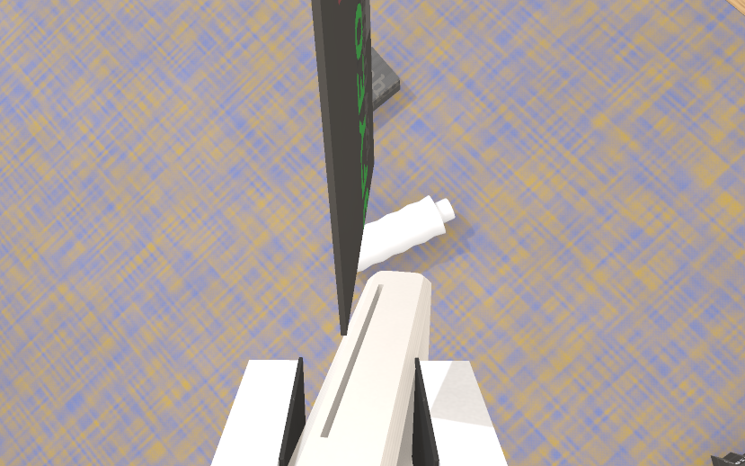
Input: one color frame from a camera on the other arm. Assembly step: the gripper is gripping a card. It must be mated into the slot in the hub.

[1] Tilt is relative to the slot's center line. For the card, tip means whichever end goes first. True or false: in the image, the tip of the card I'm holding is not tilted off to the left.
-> True

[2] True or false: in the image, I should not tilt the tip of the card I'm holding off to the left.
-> False

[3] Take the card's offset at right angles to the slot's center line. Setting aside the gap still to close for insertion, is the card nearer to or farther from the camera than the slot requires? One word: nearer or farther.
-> farther

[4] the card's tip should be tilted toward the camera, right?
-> yes

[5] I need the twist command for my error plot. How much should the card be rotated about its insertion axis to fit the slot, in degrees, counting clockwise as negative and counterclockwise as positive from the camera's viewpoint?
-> -6°

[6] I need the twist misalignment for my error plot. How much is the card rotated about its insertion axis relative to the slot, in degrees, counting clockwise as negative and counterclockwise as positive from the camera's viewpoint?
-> 6°

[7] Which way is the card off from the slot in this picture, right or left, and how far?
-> Right, 0.8 mm

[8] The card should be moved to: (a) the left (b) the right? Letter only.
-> a
